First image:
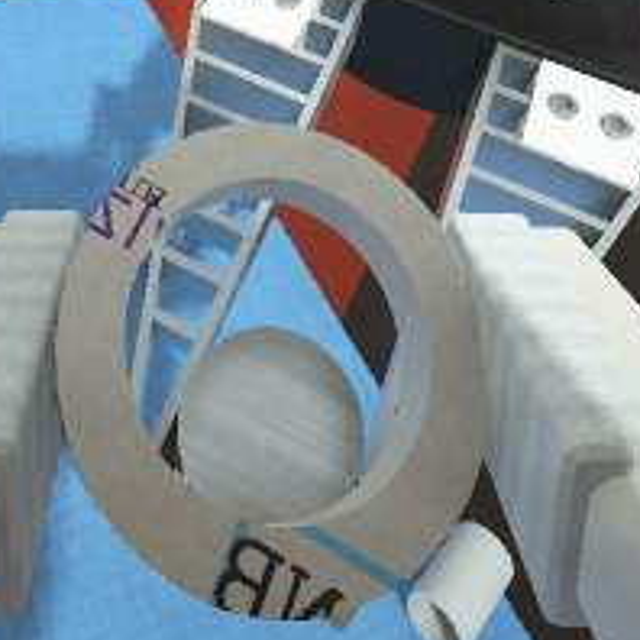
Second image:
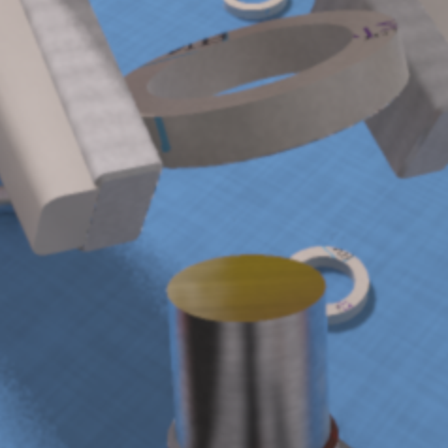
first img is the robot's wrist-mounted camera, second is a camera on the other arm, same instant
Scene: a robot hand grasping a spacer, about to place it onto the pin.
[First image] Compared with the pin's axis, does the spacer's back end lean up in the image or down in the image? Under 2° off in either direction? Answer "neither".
Down
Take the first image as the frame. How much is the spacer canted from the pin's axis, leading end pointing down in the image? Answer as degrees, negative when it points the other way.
-5
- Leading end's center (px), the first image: (262, 345)
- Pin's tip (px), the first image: (270, 426)
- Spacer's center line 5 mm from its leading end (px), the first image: (280, 334)
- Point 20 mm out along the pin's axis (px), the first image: (285, 380)
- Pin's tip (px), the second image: (246, 285)
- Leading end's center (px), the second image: (262, 108)
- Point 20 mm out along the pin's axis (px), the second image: (238, 107)
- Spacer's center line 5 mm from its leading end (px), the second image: (250, 62)
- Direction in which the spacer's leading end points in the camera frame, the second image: [0.26, 0.94, 0.22]
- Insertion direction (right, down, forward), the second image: [0.05, 0.97, 0.22]
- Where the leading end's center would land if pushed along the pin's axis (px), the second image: (269, 290)
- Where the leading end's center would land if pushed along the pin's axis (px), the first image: (252, 398)
